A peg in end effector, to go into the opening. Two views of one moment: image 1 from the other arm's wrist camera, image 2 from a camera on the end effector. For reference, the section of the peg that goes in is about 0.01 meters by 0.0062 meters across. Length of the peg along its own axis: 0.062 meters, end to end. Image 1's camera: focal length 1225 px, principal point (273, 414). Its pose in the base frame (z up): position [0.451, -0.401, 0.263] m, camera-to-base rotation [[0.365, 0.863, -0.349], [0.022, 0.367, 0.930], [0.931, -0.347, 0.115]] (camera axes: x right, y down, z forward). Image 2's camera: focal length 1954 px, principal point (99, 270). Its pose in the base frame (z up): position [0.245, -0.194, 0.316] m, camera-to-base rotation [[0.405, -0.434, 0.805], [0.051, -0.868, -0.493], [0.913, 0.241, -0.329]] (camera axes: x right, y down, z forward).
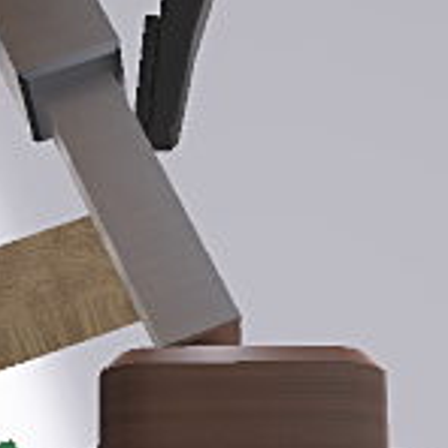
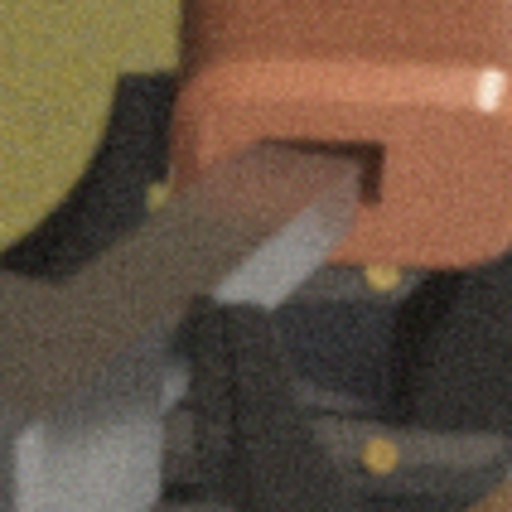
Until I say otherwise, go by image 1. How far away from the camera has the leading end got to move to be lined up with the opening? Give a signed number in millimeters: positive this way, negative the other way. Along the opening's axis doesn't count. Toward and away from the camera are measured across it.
-0.9
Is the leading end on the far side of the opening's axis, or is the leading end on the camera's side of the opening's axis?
Far side
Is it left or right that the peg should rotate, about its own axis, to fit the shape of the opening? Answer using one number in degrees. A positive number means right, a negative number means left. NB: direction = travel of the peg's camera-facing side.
-3
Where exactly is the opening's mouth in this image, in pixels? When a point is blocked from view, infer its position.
(216, 367)
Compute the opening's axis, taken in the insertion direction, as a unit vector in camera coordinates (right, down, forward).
[0.01, 0.98, -0.20]
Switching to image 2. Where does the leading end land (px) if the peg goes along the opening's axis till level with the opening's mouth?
(303, 166)
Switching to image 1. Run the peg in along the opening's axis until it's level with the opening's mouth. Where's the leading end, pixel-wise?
(204, 369)
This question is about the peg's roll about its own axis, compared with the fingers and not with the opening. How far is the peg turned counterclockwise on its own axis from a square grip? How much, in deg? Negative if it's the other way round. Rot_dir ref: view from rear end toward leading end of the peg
0
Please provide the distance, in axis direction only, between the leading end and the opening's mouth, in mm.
2.6
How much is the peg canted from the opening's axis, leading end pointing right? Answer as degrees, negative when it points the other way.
23
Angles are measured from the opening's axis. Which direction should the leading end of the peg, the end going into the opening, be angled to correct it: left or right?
left
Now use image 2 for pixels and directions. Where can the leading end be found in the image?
(304, 184)
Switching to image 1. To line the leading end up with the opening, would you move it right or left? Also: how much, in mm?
1.3 mm right
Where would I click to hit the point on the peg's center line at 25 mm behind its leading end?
(126, 193)
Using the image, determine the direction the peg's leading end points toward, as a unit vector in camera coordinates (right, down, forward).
[0.42, 0.81, -0.41]
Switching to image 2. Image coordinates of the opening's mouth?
(318, 174)
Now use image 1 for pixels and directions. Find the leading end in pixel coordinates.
(205, 347)
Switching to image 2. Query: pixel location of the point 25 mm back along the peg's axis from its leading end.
(183, 286)
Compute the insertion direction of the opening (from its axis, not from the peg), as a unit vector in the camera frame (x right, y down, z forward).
[0.06, -0.63, 0.77]
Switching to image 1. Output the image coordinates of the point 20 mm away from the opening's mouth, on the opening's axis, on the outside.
(216, 206)
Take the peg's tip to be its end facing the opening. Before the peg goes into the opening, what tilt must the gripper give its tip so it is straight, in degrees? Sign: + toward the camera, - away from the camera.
-17°
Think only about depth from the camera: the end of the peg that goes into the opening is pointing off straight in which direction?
Toward the camera
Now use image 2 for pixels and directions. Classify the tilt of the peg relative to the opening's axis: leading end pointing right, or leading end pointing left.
Right
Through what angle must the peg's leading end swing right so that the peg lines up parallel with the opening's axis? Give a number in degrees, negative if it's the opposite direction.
-22
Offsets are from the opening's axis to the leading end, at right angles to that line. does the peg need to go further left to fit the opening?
no
